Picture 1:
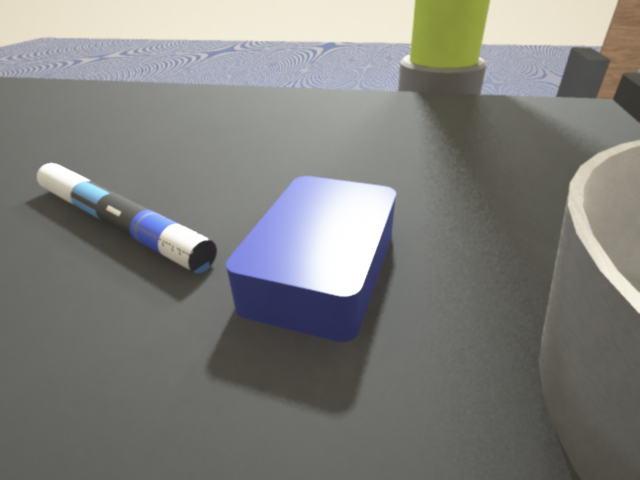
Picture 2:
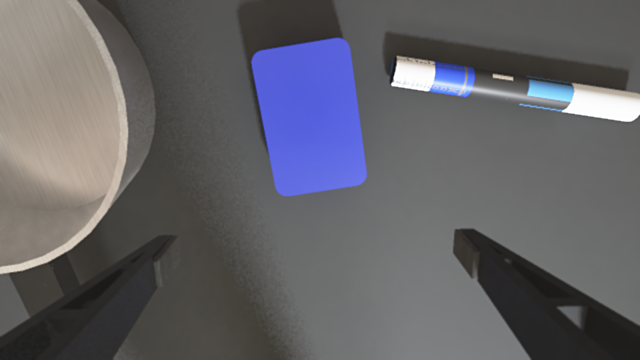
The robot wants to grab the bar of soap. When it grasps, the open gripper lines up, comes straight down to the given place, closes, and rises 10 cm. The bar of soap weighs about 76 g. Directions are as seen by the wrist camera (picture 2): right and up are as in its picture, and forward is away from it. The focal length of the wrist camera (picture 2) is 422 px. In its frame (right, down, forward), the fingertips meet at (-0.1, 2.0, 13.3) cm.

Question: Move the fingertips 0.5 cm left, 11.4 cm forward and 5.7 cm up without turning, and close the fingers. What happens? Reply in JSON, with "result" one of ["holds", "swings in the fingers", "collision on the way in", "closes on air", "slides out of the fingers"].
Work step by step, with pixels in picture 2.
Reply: Open fingertips: (236, 117) and (384, 114)
Their height above the table: 0.4 cm
Way in: clear.
The fingers overlap it by 2.0 cm from their tips.
Width at the pads: 5.2 cm
Once gripped, the pads press on it about 10° from head-on.
Weight: about 76 g
Center of mass: (311, 118), 0.2 cm horizontally from the middle of where it's gripped
The pads can hold that.
Answer: {"result": "holds"}

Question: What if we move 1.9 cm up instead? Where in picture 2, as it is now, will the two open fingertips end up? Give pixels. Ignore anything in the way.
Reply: (179, 185) and (453, 179)

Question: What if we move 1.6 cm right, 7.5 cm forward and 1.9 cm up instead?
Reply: (264, 183) and (438, 180)

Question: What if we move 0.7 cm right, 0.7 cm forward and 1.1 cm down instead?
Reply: (207, 277) and (467, 271)

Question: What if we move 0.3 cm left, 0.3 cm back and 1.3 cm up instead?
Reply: (166, 206) and (445, 200)

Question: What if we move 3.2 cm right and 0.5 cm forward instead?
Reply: (283, 244) and (545, 238)

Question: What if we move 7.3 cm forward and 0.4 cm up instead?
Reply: (229, 214) and (406, 211)

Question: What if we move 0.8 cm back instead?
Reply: (170, 251) and (462, 244)

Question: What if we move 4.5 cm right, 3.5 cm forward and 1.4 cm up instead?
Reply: (323, 197) and (539, 193)
